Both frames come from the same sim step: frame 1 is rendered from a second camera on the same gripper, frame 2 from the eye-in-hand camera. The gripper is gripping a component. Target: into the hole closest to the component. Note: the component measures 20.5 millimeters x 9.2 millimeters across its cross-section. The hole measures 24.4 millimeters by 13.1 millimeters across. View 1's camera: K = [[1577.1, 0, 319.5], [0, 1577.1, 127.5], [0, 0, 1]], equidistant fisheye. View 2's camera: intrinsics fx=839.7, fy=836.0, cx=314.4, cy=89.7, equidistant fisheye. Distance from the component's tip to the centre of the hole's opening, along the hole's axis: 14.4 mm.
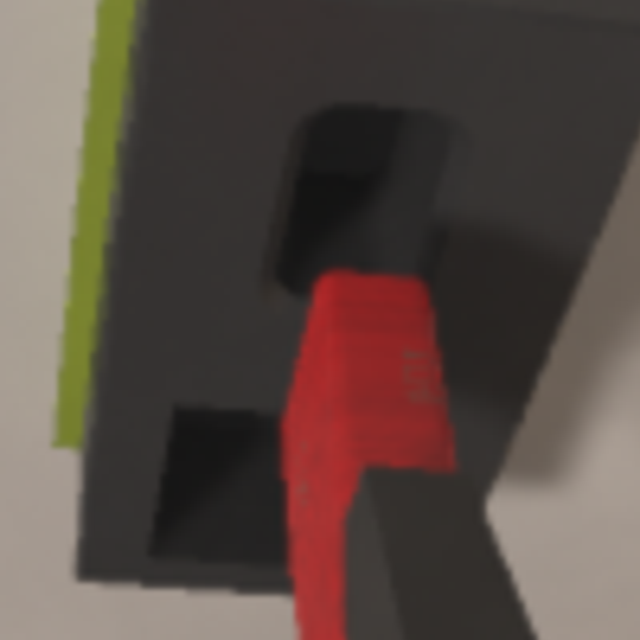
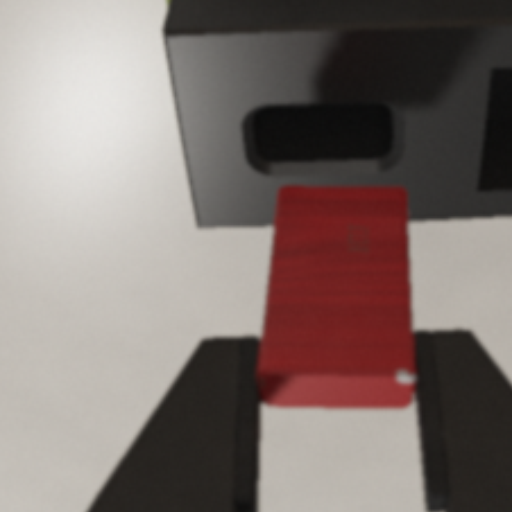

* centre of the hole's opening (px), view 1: (362, 222)
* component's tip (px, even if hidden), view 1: (351, 359)
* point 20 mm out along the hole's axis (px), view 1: (379, 389)
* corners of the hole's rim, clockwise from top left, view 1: (315, 113), (462, 128), (403, 318), (270, 307)
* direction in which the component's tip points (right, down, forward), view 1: [-0.06, -0.60, 0.80]
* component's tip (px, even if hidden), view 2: (342, 204)
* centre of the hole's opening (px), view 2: (323, 139)
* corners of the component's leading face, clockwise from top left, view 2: (279, 185), (404, 185), (402, 222), (283, 221)
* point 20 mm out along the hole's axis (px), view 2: (325, 223)
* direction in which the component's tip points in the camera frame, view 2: [0.05, -0.60, 0.80]
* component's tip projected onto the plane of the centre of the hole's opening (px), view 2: (339, 145)
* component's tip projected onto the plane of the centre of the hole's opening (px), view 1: (341, 242)
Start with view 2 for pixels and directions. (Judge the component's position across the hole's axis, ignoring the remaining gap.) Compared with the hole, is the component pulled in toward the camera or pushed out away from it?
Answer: Pushed out
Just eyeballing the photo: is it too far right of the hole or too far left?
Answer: It's too far right.
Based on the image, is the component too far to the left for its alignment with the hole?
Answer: No
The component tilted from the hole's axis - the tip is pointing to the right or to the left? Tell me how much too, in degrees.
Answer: right, 3°
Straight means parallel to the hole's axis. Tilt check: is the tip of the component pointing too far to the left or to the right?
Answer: right
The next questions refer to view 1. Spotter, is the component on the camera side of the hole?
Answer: No
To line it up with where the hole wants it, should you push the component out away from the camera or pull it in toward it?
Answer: Pull in
